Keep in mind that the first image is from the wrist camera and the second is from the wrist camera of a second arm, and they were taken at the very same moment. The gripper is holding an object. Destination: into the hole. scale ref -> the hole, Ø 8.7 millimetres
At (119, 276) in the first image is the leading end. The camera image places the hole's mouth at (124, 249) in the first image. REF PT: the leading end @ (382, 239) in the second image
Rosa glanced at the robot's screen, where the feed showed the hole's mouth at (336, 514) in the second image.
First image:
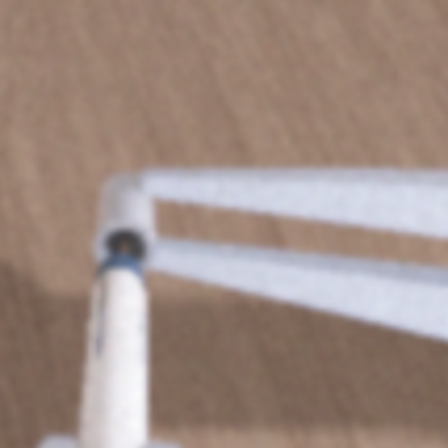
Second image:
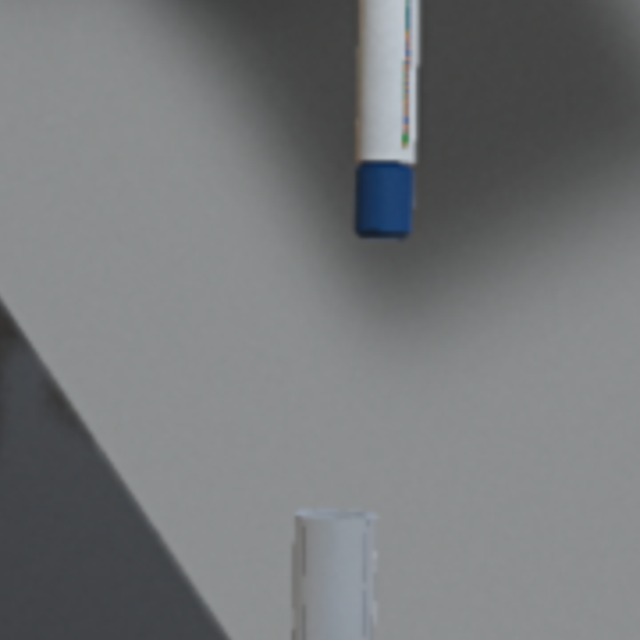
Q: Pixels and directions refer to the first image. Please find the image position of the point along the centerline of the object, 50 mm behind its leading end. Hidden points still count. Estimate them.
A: (114, 374)
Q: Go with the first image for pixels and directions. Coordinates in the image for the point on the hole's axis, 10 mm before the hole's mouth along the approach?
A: (123, 263)
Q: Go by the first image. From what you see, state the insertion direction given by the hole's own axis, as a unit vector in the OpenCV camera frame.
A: [0.04, -0.37, 0.93]
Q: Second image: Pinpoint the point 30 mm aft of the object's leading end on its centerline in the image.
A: (388, 29)
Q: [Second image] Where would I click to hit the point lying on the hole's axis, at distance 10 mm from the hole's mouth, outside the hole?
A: (338, 442)
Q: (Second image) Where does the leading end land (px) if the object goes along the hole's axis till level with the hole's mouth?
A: (374, 514)
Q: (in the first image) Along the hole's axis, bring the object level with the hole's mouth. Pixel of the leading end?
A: (121, 221)
